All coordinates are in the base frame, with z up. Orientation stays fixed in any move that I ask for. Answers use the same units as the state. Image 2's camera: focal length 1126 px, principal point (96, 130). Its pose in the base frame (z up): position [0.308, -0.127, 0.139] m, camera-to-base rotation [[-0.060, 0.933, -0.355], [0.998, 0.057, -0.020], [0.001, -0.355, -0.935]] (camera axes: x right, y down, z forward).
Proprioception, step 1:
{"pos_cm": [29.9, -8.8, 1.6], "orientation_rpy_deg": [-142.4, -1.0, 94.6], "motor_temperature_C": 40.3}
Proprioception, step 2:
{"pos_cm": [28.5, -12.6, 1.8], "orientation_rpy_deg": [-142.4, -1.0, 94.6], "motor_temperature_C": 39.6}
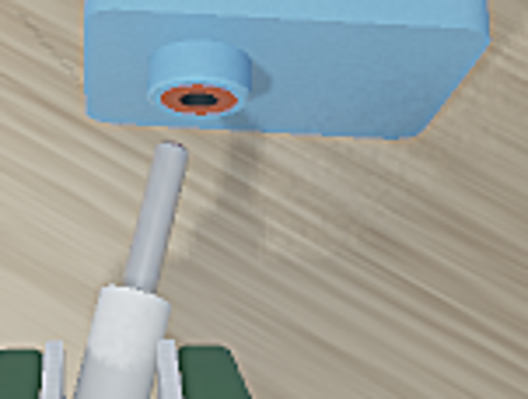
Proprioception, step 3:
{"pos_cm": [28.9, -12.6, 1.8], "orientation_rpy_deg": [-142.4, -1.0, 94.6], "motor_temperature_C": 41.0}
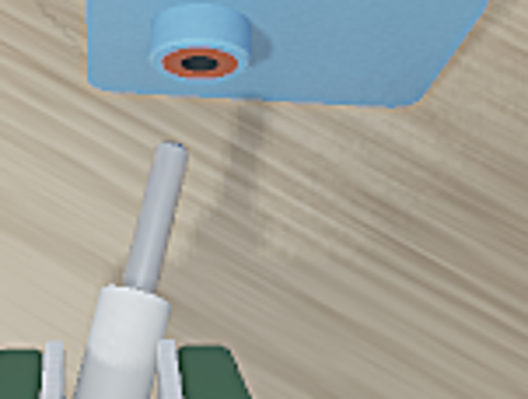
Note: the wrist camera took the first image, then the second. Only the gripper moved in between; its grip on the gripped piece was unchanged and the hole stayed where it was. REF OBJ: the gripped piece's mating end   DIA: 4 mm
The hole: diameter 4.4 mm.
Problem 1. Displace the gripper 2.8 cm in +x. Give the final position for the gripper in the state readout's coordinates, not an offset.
[31.7, -12.6, 1.8]
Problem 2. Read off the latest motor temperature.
41.0 C
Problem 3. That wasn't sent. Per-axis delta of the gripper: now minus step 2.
[0.4, 0.0, 0.0]
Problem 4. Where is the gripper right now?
[28.9, -12.6, 1.8]
